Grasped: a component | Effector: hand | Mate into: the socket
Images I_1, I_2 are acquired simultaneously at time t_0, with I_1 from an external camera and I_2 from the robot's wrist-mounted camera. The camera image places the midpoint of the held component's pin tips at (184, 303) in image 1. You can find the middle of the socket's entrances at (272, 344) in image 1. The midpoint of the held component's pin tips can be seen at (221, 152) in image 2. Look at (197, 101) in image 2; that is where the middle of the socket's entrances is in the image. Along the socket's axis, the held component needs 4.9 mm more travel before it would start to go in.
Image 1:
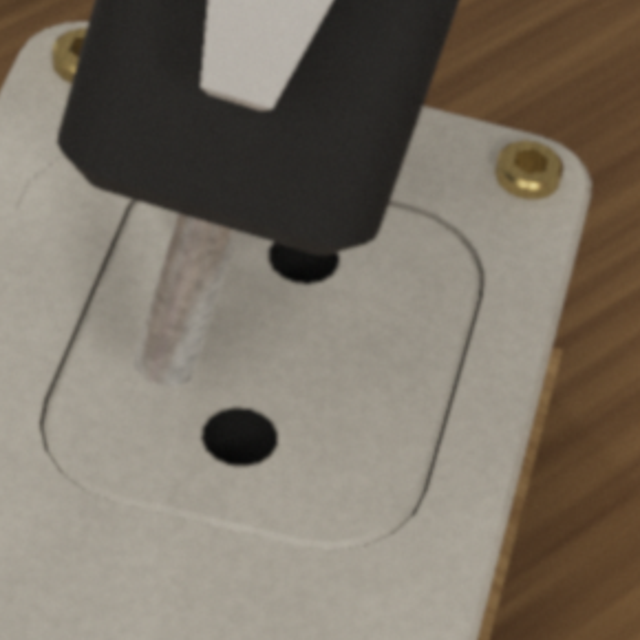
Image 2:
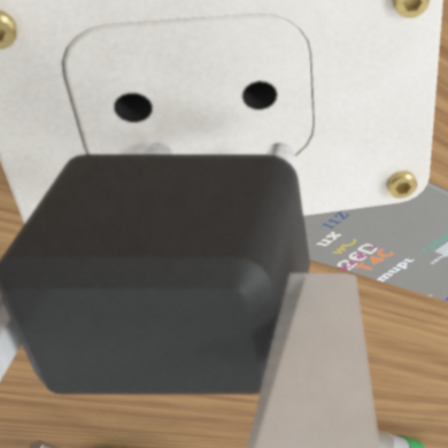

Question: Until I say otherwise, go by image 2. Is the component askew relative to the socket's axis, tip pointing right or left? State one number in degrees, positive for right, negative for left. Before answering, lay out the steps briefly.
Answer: Tip at (221, 152)
30 mm back along its center line: (168, 277)
If it were straight, that would be at (240, 291)
The difference has a component of 69.6 px left
At about 8.01 px/mm, that's 69.6 / 8.01 = 8.7 mm
Its tail end leans asin(8.7 / 30) = 17° that way, so its tip points right
=> 17
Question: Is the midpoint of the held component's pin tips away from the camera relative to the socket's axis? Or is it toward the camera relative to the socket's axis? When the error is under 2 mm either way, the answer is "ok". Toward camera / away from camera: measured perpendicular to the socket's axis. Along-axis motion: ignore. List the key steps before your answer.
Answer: Image 2: tip at (221, 152), socket at (197, 101)
Image 1: tip at (184, 303), socket at (272, 344)
Let g be the gap along the axis, d the offset away from image 2's camera, and s the offset to the right in image 2
s ≈ 2.5 mm
In image 2 it looks 8.2 mm out along the axis: 0.57 g + 0.82 d - 0.01 s = 8.2
In image 1 it looks -6.9 mm across the axis (right is positive): -0.99 d - 0.17 s = -6.9
Solving: g = 5.0 mm, d = 6.5 mm
=> Away
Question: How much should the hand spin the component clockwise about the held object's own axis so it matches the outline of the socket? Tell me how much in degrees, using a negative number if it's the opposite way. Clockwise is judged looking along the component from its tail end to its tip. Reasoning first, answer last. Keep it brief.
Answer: Across its tip, its midline runs from (147, 152) to (294, 152)
Matched to the socket, that would run from (146, 148) to (295, 156)
So it's rolled about 4° counterclockwise
=> 4
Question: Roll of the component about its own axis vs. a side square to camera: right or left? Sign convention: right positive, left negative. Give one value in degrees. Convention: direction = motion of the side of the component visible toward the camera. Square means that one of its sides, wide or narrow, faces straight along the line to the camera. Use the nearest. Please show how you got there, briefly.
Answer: Across its tip, its midline runs from (147, 152) to (294, 152)
Square to the camera, that would run from (148, 122) to (290, 180)
So it's rolled about 28° left
=> -28
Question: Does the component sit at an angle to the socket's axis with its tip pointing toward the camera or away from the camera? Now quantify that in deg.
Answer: Away, 6°
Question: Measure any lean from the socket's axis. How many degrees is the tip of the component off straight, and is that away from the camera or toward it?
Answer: 6°, away from the camera
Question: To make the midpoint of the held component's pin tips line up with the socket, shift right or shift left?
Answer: Left
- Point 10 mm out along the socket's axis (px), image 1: (285, 258)
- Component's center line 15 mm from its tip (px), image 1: (236, 137)
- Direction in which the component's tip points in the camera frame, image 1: [-0.36, 0.82, 0.45]
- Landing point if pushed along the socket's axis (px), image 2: (218, 133)
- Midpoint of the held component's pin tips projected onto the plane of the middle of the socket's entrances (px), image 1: (179, 346)
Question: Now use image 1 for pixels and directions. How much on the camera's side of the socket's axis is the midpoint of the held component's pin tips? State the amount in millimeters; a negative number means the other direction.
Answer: 1.2
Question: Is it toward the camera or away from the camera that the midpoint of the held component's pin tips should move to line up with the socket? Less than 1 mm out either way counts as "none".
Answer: Away
